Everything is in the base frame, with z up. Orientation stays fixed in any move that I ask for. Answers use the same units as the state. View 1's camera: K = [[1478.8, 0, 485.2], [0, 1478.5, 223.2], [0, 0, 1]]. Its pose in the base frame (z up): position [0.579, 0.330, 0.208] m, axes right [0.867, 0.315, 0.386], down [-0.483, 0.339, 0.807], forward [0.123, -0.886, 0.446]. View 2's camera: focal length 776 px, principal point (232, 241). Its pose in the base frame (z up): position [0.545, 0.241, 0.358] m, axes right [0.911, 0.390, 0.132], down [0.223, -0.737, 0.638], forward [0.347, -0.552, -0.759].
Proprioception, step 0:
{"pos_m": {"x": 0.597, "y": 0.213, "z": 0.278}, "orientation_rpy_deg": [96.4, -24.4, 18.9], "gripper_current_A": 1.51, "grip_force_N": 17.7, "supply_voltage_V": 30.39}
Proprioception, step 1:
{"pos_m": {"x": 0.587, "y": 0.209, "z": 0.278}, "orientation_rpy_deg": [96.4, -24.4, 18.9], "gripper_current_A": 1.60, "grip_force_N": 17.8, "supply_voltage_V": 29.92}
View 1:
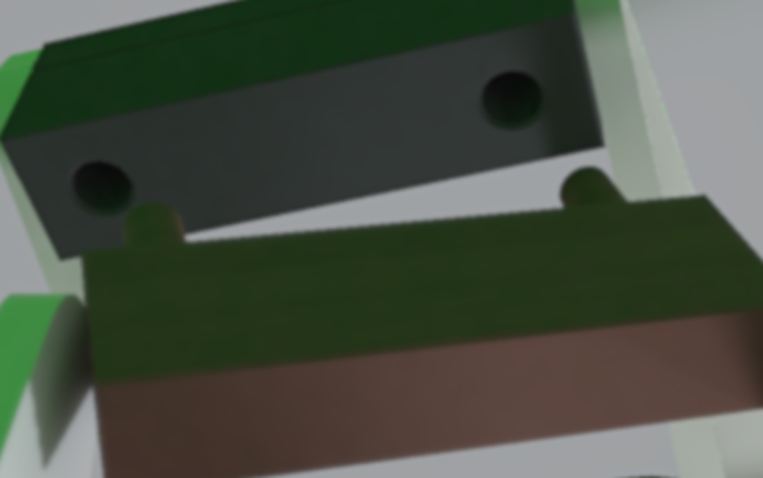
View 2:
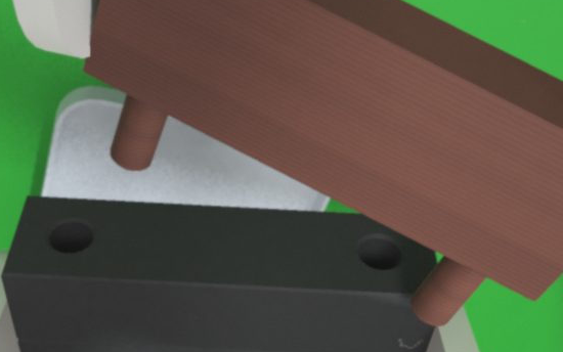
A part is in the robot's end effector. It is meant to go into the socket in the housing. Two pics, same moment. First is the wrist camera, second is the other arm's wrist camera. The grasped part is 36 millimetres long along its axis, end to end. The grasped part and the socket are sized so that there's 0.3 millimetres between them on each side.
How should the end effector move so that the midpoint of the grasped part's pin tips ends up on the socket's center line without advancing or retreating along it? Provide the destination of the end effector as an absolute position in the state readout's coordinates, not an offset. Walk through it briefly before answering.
Now at {"x": 0.587, "y": 0.209, "z": 0.278}
Move by {"x": -0.006, "y": -0.002, "z": -0.006}
x: 0.587 - 0.006 = 0.581
y: 0.209 - 0.002 = 0.207
z: 0.278 - 0.006 = 0.272
=> {"x": 0.581, "y": 0.207, "z": 0.272}
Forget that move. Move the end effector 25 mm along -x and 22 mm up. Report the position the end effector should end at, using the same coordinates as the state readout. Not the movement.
{"x": 0.562, "y": 0.209, "z": 0.300}
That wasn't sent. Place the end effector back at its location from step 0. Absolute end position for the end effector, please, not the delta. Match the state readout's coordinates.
{"x": 0.597, "y": 0.213, "z": 0.278}
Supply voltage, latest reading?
29.92 V
